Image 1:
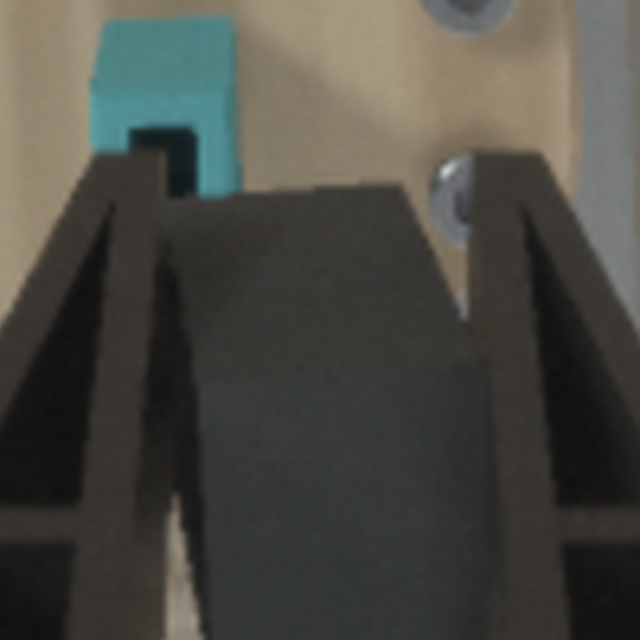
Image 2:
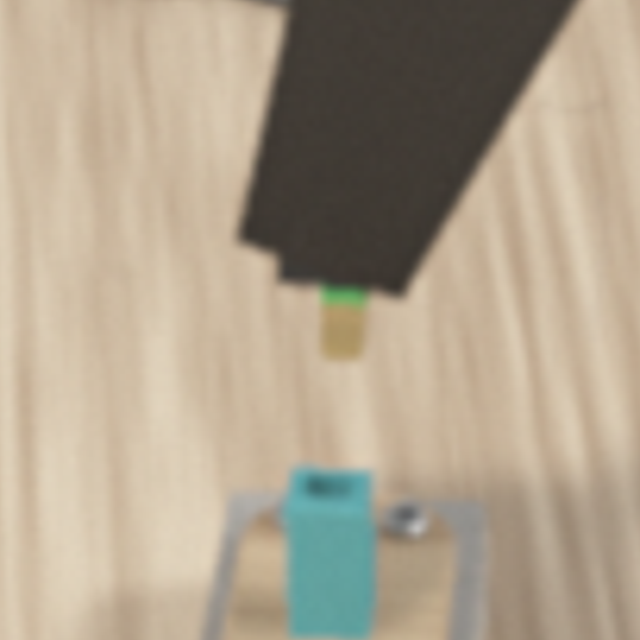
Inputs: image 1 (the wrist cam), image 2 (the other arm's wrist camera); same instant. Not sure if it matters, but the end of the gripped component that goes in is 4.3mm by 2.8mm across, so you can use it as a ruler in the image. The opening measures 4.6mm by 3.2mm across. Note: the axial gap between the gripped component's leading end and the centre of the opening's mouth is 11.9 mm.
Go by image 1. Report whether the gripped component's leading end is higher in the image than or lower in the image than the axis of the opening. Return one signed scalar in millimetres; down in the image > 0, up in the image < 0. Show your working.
Tip at (265, 260), opening at (164, 175)
Gap along the axis ≈ 11.9 mm
Pushed straight in, it lands at (264, 192)
Its miss has a component of 17.5 px down in the image
Scale that way ≈ 21.26 px/mm
Offset = 17.5 / 21.26 = 0.8 mm
=> 0.8

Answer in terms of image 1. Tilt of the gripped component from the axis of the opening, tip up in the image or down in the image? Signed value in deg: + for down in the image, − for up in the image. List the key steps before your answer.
Tip at (265, 260)
30 mm back along its center line: (346, 527)
If it were straight, that would be at (267, 487)
The difference has a component of 41.4 px down in the image
At about 28.0 px/mm, that's 41.4 / 28.0 = 1.5 mm
Its rear end leans asin(1.5 / 30) = 3° that way, so its tip points up in the image
=> -3

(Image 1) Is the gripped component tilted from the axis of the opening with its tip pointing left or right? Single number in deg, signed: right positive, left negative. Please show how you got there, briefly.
Tip at (265, 260)
30 mm back along its center line: (346, 527)
If it were straight, that would be at (267, 487)
The difference has a component of 79.5 px right
At about 28.86 px/mm, that's 79.5 / 28.86 = 2.8 mm
Its rear end leans asin(2.8 / 30) = 5° that way, so its tip points left
=> -5

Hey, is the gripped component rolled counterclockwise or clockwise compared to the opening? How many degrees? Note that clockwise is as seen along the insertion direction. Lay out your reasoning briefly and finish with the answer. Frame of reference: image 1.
Across its tip, its midline runs from (242, 261) to (287, 258)
Matched to the opening, that would run from (242, 261) to (287, 258)
So it's rolled about 0°
=> 0°

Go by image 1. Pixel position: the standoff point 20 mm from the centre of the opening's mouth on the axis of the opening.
(152, 293)

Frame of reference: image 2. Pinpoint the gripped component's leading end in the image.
(342, 356)

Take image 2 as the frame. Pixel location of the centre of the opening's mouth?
(329, 486)

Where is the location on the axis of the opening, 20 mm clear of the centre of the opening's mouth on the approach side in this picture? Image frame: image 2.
(324, 311)

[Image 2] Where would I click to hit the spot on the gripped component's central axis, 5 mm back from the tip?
(344, 309)

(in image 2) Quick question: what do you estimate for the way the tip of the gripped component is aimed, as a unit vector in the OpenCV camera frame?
[-0.08, 0.80, 0.60]

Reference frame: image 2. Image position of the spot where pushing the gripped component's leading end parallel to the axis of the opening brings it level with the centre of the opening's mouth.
(344, 457)
